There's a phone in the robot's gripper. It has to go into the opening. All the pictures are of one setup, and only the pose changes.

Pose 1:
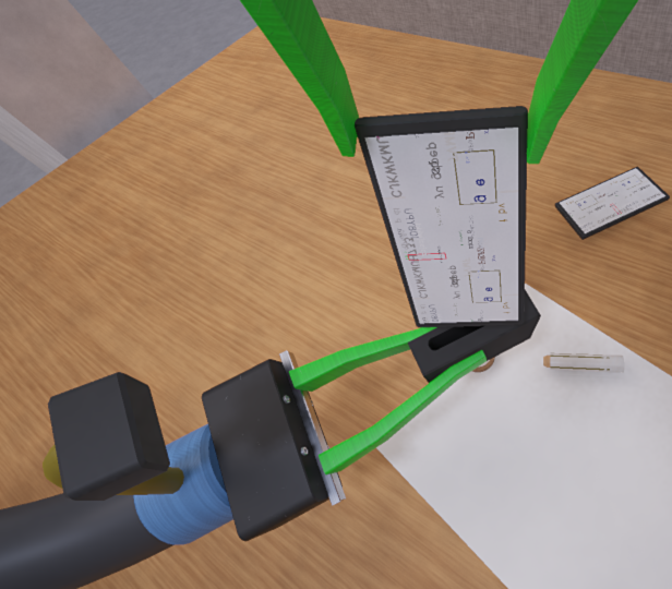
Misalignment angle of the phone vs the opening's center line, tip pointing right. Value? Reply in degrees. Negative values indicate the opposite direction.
+3
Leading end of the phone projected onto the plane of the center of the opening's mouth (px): (469, 326)

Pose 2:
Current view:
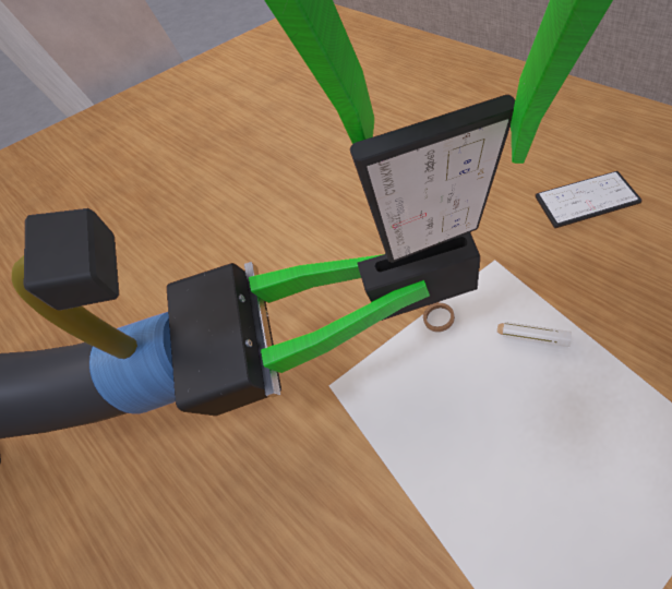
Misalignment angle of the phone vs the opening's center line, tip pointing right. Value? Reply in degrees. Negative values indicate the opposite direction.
-3
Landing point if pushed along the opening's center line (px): (434, 250)
